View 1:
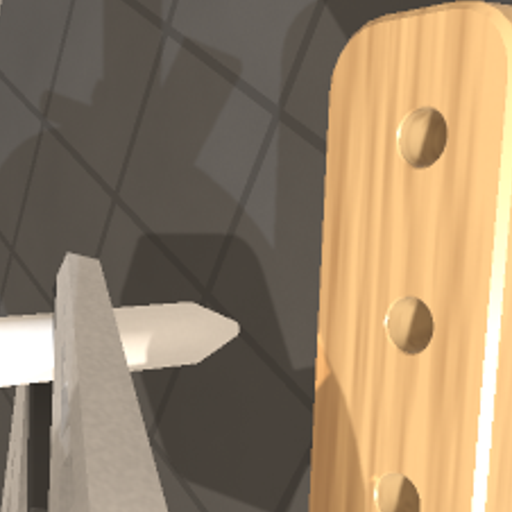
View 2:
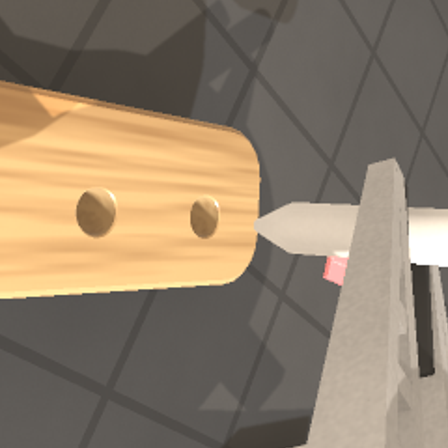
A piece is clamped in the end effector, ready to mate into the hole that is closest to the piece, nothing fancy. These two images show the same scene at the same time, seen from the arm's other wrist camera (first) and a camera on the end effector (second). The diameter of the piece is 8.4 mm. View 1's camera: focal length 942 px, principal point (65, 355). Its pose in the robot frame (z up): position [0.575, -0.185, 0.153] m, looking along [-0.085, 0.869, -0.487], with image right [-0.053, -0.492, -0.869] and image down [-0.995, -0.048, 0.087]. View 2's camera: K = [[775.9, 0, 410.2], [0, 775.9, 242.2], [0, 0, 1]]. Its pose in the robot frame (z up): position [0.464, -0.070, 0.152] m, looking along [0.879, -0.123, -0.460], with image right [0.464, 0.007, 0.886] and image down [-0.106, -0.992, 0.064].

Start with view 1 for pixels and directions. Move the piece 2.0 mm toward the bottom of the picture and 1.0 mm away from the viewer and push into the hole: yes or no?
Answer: Yes. It's already straight, so go ahead.
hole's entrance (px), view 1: (408, 325)
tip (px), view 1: (234, 328)
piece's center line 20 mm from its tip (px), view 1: (112, 340)
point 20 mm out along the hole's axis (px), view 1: (314, 335)
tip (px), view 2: (257, 225)
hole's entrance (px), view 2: (97, 212)
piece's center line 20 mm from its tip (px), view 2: (358, 232)
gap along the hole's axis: 35.8 mm
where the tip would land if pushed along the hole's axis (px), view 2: (107, 215)
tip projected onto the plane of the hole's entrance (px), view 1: (412, 311)
